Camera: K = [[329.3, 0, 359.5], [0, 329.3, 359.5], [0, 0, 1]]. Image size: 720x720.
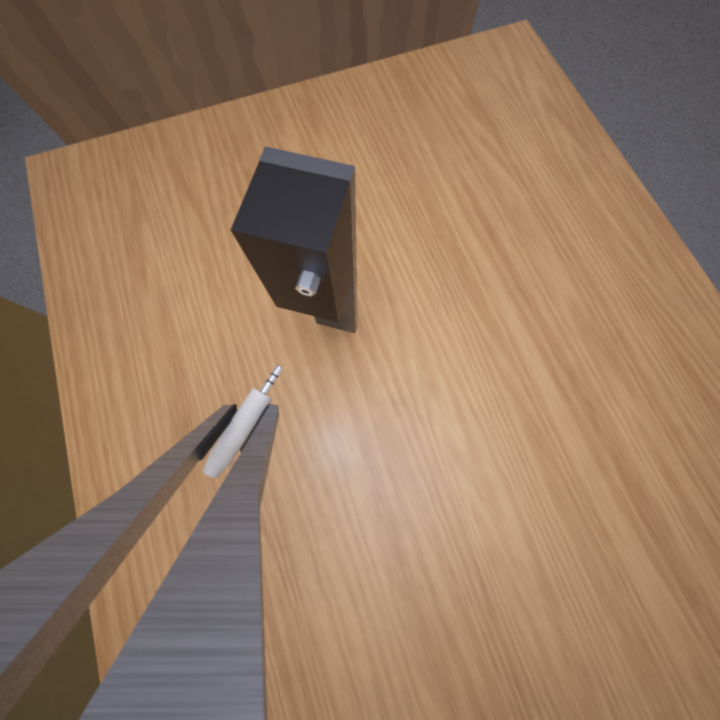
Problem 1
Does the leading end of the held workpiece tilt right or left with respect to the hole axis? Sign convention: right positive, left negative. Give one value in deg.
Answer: 14

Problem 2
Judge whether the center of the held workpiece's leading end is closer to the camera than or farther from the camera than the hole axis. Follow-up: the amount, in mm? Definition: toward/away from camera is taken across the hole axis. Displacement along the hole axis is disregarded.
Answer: 0.1 mm closer

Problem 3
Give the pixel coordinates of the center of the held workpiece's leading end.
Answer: (280, 366)

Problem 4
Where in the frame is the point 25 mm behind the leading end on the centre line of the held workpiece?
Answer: (248, 415)

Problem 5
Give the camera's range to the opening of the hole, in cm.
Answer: 16.1 cm

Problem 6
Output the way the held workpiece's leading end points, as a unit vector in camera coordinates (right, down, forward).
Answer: [0.50, -0.84, 0.23]

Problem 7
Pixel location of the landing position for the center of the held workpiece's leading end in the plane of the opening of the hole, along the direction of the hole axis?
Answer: (305, 291)

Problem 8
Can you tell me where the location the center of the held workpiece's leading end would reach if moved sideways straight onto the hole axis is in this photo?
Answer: (280, 366)
